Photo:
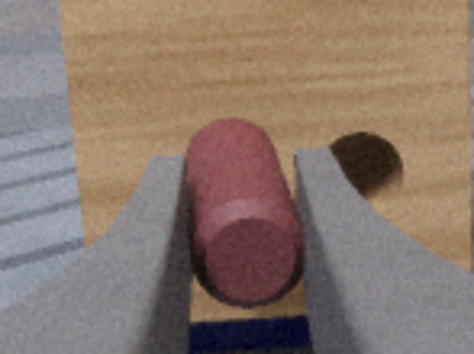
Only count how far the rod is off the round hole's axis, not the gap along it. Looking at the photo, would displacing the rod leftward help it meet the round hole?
No

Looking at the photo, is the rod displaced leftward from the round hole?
Yes

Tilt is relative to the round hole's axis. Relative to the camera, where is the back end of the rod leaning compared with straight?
Away from the camera

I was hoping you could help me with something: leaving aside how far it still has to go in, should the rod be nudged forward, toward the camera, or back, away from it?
back

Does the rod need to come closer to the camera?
No.

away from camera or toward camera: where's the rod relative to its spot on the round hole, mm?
toward camera, 9.3 mm

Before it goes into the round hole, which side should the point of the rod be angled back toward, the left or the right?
It should be angled back toward the right.
